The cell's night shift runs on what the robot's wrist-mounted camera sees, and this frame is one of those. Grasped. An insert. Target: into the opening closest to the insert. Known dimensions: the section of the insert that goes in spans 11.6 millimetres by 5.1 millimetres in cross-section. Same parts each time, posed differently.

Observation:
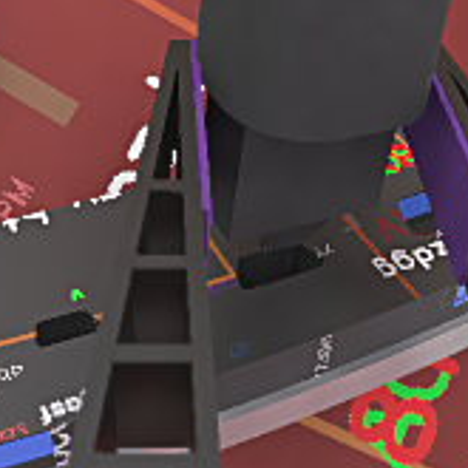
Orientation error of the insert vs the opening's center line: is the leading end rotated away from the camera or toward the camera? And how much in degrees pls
Toward, 4 deg
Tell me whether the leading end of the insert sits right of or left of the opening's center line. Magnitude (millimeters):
Right, 0.4 mm
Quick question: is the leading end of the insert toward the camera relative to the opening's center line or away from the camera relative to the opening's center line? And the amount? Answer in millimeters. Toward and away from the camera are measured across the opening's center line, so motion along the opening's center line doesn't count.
Away, 3.1 mm
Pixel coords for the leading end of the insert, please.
[280, 242]
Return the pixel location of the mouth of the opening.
[275, 263]

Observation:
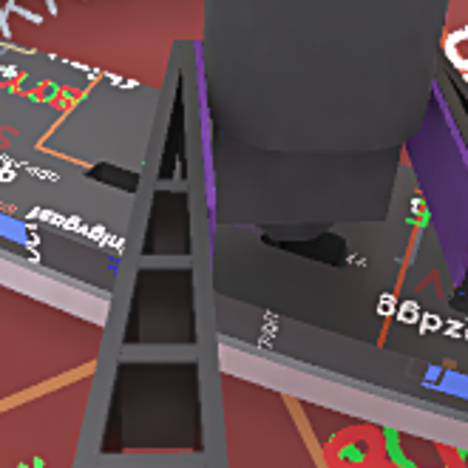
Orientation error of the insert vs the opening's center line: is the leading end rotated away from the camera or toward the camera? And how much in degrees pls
Toward, 1 deg
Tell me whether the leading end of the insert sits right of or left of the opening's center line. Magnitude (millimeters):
Left, 2.5 mm
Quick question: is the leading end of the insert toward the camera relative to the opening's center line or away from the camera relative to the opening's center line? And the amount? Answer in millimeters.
Away, 0.4 mm
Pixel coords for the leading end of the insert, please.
[291, 234]
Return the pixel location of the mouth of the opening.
[307, 241]
